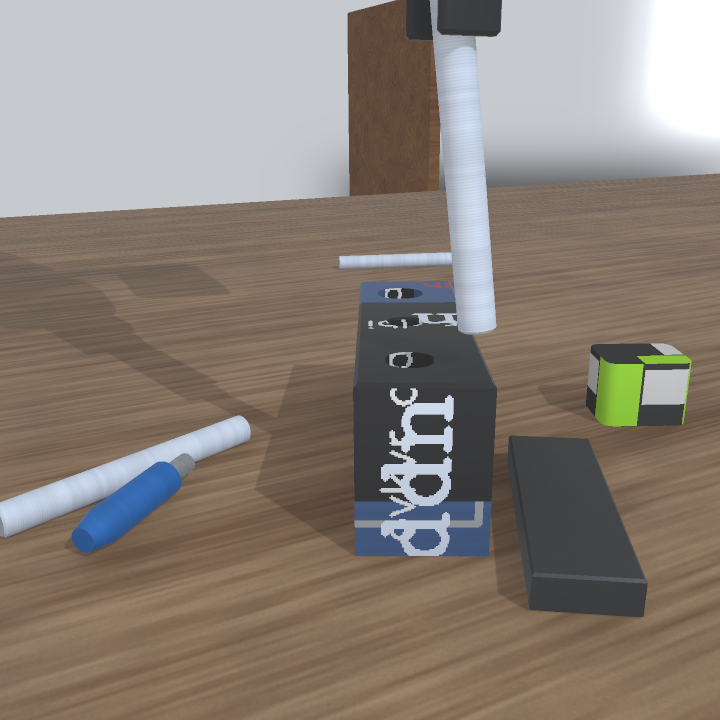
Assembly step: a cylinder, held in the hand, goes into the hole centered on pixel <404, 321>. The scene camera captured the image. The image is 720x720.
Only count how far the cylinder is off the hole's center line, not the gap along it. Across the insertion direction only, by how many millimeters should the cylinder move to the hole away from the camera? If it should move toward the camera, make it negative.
+38.5 mm

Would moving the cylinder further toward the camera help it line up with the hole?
No

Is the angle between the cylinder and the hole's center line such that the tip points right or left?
right

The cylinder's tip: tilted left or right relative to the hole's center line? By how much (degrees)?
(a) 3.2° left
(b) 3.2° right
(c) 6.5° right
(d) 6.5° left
c

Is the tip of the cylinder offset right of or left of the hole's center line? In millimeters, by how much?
18.1 mm right

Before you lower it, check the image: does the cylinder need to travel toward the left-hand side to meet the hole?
Yes

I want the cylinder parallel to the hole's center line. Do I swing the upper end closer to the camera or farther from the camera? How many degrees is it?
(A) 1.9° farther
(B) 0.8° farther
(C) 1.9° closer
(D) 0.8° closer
C

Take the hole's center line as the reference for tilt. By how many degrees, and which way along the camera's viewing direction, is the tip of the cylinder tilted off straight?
1.9° toward the camera
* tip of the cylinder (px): (477, 330)
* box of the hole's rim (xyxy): [388, 317, 419, 325]
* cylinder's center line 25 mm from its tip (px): (468, 218)
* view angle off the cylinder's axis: 75.9°
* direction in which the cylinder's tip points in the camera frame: [0.12, 0.96, 0.27]
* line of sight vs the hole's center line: 74.8°
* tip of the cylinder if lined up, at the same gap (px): (404, 290)
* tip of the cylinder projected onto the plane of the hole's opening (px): (475, 367)
